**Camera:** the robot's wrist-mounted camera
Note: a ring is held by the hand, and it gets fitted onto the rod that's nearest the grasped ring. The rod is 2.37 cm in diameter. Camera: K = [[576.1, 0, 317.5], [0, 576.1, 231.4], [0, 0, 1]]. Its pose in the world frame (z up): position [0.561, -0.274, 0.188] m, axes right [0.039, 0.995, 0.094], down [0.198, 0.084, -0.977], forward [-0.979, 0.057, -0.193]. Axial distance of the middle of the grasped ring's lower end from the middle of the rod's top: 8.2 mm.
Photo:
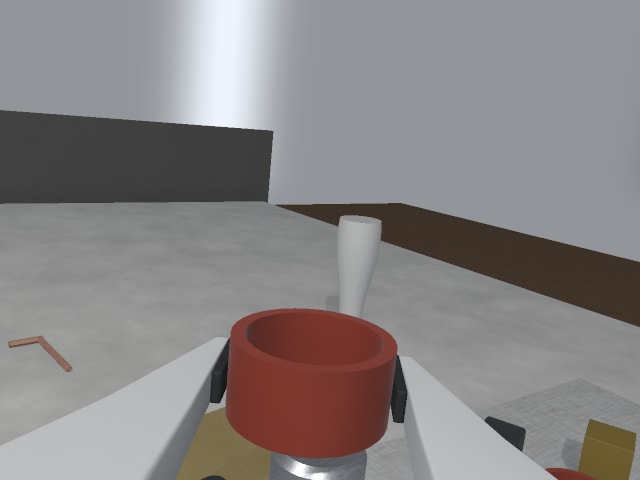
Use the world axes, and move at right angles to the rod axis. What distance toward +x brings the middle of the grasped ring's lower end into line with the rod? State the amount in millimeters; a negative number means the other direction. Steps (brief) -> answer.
Move to the right ≈ 4.0 mm, along [0.08, 1.00, 0.00]
Move away from the viewer ≈ 0.2 mm, along [-1.00, 0.08, 0.00]
x: 4.0 × 0.08 + 0.2 × -1.0 = 0.1 mm
Answer: 0.1

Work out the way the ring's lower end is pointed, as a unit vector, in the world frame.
[0.00, 0.00, -1.00]

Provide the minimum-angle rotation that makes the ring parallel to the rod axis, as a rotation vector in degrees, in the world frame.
[0, 0, 0]

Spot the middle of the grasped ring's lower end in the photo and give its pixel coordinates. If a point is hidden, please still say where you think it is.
[306, 411]

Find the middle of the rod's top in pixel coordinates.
[320, 443]

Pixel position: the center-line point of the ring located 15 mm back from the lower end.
[312, 354]

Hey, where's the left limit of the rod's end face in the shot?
[280, 439]

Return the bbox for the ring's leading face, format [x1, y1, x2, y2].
[225, 375, 387, 459]

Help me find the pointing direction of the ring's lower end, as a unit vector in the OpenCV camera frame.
[-0.10, 0.98, 0.19]

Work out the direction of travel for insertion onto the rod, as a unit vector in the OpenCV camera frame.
[-0.09, 0.98, 0.19]

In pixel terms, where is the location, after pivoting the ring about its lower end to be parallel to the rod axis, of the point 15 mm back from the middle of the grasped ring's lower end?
[312, 354]

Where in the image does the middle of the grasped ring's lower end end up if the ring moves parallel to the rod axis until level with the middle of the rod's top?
[303, 442]
